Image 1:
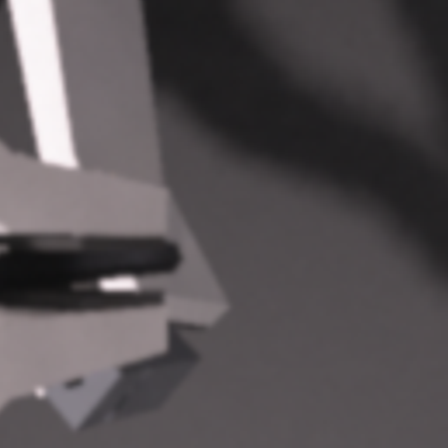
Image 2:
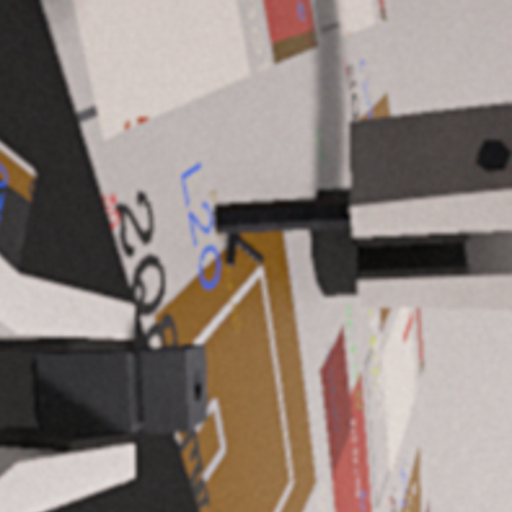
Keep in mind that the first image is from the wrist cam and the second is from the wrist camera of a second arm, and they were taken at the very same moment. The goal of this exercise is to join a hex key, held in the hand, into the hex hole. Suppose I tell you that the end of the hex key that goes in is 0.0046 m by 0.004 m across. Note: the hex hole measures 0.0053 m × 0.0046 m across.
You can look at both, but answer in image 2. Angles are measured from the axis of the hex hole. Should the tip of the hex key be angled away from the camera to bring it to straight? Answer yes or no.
yes
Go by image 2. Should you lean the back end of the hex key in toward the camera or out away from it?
toward
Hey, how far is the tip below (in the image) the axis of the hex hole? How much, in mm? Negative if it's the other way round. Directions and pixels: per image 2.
-23.9
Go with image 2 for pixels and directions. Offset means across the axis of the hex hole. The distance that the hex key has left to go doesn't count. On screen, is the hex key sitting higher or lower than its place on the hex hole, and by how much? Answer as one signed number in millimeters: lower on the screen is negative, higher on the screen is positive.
+23.9 mm
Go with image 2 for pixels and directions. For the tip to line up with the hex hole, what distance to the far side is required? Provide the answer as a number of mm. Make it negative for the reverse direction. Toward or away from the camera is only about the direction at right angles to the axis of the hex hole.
-2.0
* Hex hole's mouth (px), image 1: (70, 371)
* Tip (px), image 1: (168, 256)
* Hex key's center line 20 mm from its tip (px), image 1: (80, 264)
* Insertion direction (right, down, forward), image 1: [0.54, 0.00, 0.84]
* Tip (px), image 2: (214, 219)
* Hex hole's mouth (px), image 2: (197, 386)
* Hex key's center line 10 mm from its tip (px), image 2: (284, 215)
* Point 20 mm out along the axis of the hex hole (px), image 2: (337, 383)
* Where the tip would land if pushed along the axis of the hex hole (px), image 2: (193, 220)
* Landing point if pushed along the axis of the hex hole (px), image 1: (181, 255)
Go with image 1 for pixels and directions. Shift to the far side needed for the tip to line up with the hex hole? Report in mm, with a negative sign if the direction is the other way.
19.7
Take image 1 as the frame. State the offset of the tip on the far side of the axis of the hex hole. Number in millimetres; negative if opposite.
-19.7
